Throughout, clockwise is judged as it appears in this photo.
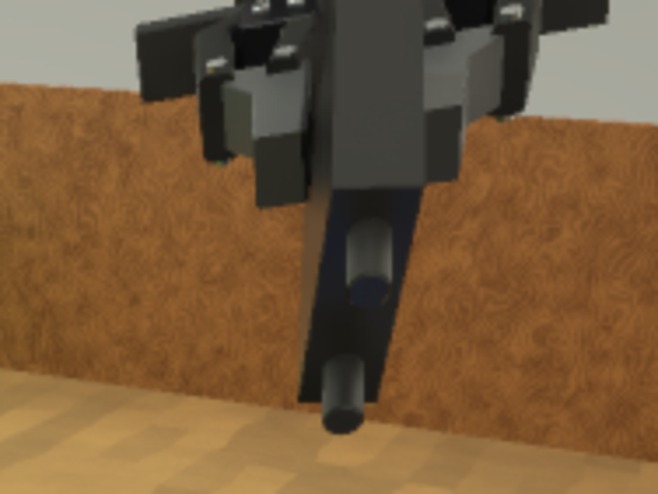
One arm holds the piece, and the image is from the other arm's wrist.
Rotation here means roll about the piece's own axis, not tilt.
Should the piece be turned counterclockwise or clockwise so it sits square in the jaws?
counterclockwise
